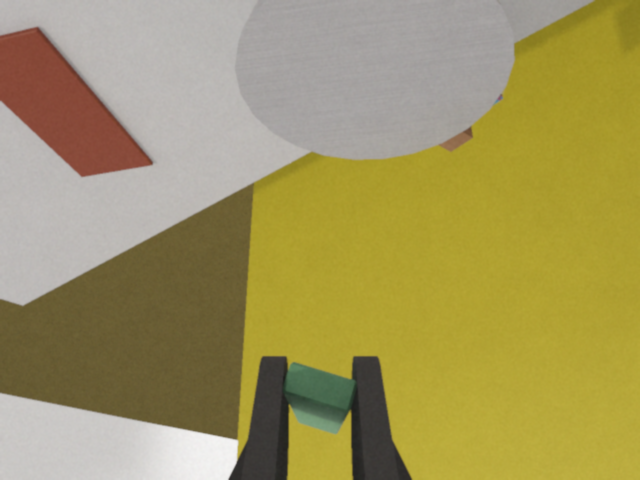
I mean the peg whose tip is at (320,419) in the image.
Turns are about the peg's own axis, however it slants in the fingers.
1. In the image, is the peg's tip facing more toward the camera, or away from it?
Away

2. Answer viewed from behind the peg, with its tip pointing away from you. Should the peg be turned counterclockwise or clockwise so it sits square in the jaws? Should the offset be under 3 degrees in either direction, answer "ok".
Counterclockwise
